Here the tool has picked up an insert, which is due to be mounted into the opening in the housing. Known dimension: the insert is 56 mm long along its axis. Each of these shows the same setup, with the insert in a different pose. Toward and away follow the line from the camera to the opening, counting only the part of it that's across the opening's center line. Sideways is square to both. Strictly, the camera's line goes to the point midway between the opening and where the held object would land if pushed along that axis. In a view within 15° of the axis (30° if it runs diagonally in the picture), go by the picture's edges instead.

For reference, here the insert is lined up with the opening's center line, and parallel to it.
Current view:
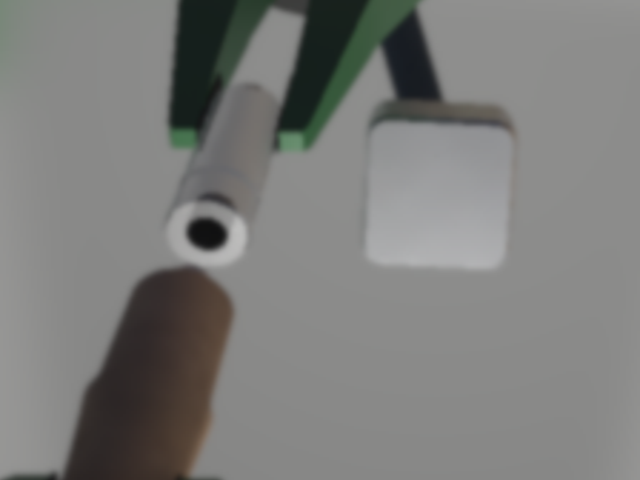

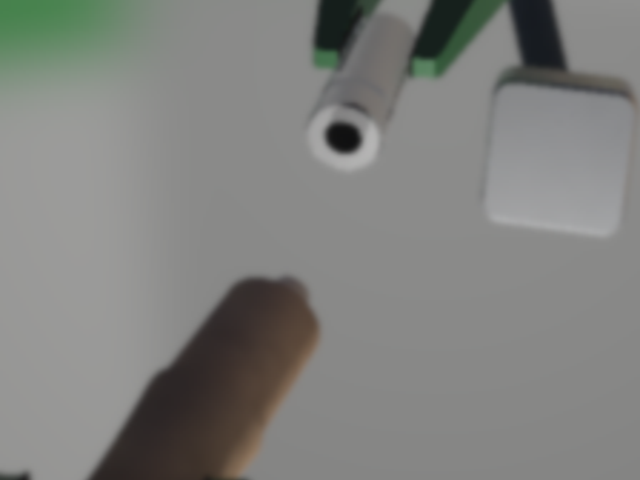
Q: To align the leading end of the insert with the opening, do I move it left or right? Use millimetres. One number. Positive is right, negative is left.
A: -1.8
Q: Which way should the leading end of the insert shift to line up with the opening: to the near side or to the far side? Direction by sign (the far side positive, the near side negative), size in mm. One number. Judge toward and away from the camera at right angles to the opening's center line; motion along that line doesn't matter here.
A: -4.8
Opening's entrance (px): (343, 137)
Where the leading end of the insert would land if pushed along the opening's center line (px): (343, 166)
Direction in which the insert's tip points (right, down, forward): [0.32, -0.43, 0.84]

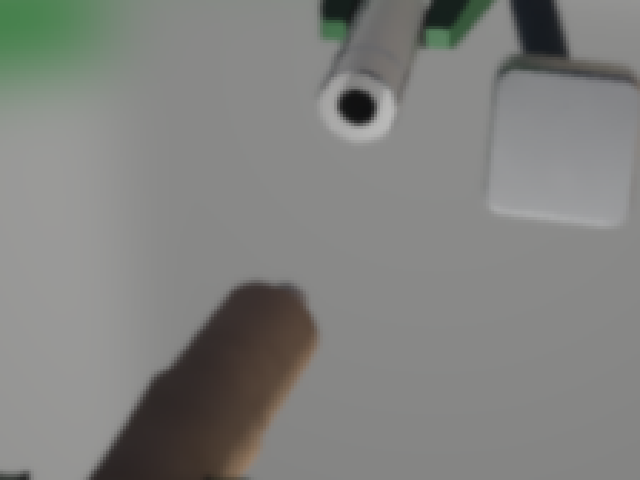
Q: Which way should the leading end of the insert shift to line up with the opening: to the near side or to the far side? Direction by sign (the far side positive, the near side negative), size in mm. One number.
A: -16.1
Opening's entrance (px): (357, 107)
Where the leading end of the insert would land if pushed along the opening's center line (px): (329, 195)
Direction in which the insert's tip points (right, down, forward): [0.31, -0.40, 0.86]

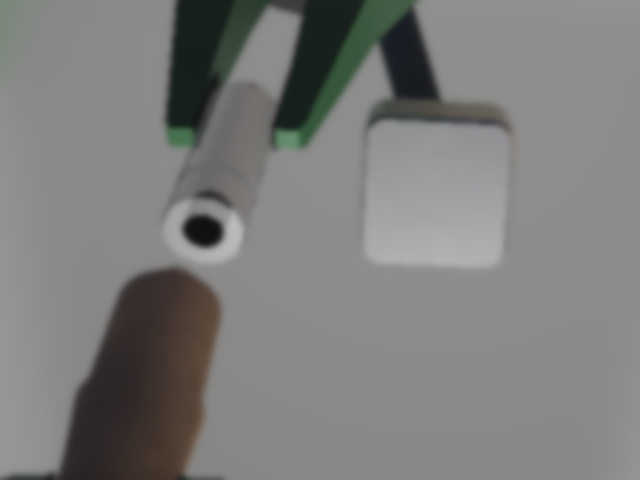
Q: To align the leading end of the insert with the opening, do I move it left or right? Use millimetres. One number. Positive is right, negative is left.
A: 1.0
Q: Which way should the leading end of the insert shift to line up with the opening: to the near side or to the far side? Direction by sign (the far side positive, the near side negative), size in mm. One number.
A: -0.5
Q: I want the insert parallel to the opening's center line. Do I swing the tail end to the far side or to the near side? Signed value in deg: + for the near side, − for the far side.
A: -1
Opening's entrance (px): (203, 231)
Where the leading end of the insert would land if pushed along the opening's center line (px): (195, 231)
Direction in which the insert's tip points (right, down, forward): [-0.03, -0.46, 0.89]

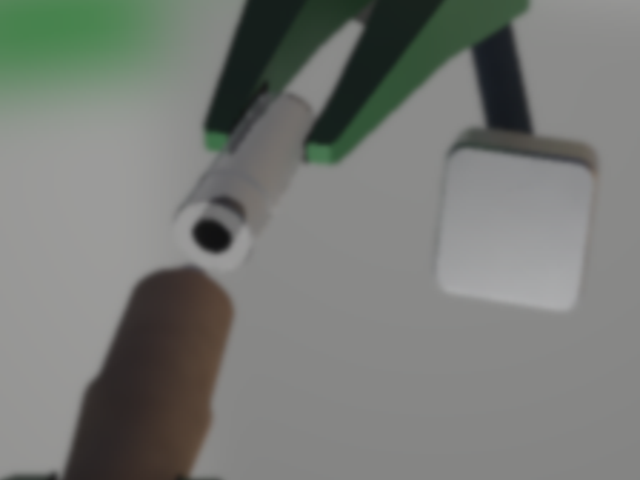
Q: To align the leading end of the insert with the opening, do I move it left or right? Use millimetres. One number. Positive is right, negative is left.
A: -0.8
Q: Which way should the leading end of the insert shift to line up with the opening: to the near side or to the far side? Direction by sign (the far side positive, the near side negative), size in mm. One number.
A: 1.0
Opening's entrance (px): (211, 236)
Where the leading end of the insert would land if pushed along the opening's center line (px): (220, 234)
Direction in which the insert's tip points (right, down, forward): [0.01, -0.47, 0.88]

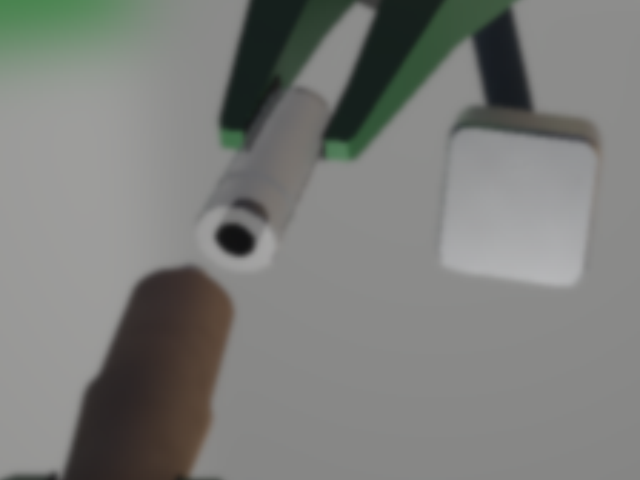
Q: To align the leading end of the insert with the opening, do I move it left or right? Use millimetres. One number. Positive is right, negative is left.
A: 2.6
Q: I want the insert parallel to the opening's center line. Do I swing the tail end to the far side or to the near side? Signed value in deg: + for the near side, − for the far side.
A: -4
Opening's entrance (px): (235, 239)
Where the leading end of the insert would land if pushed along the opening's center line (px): (215, 235)
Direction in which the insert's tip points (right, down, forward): [0.01, -0.47, 0.88]

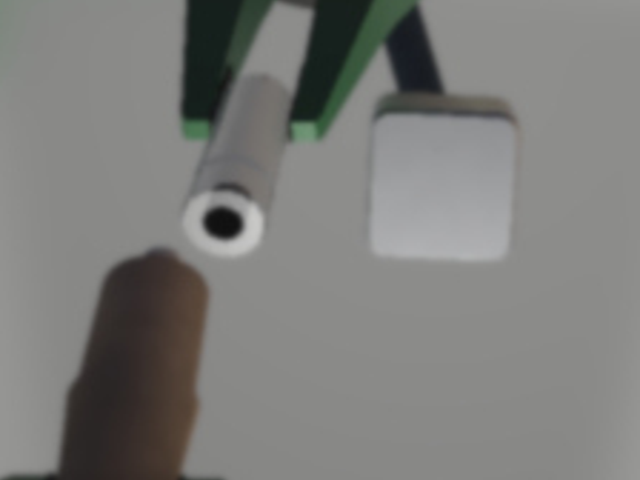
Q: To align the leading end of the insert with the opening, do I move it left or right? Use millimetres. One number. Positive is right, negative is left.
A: 6.1
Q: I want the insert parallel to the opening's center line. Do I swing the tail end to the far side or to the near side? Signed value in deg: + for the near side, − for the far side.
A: 3
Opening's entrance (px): (223, 223)
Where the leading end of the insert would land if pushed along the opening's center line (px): (180, 211)
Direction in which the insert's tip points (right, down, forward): [-0.07, -0.55, 0.83]

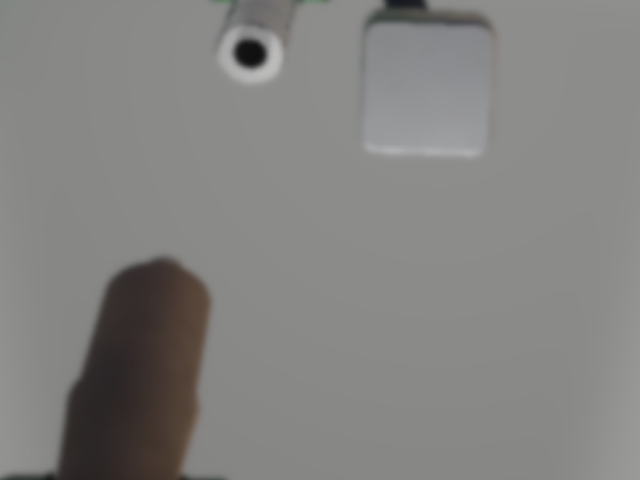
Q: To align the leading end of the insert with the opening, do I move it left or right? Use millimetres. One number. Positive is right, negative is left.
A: 2.7
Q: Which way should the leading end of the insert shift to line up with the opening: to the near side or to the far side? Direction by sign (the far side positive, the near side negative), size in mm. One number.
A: -5.2
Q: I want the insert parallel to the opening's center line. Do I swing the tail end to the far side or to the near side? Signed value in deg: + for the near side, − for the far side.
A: 1
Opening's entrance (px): (250, 54)
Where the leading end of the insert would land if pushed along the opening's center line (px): (227, 74)
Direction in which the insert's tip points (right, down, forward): [-0.07, -0.51, 0.86]
